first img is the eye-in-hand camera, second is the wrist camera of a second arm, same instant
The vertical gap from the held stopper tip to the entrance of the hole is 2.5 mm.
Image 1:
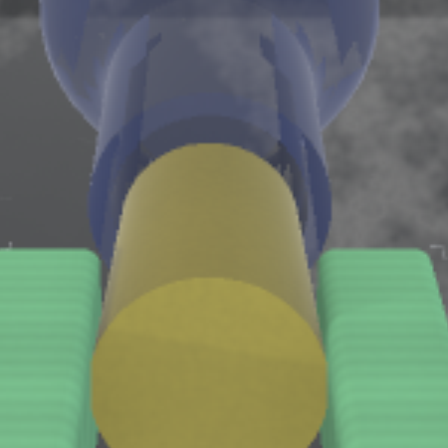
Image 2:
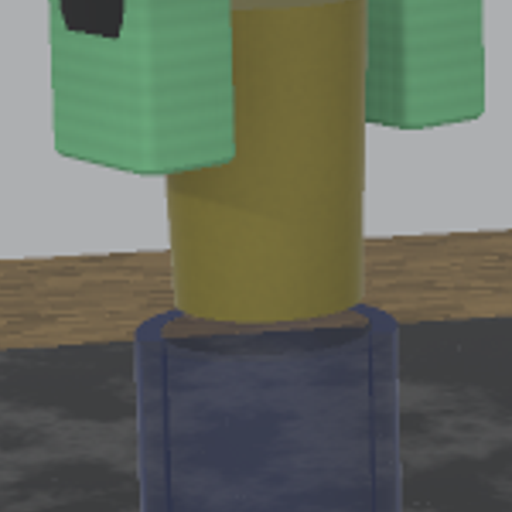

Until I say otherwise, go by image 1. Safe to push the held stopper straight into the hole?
Yes. It's lined up and straight, so slide it straight in.
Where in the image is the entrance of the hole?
[210, 207]
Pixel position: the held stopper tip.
[209, 225]
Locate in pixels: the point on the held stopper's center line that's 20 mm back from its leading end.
[209, 352]
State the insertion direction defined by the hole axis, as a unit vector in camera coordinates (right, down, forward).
[0.00, -0.22, 0.98]
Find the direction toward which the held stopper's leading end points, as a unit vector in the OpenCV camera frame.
[0.00, -0.22, 0.98]
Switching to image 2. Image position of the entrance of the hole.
[266, 328]
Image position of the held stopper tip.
[269, 298]
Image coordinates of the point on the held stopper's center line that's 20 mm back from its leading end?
[261, 51]
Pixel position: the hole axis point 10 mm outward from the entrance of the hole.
[263, 206]
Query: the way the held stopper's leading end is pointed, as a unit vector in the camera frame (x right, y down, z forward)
[0.01, 0.99, 0.17]
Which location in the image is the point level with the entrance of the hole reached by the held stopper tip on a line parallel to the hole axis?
[269, 329]
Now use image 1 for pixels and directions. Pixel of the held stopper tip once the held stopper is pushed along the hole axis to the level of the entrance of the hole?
[209, 212]
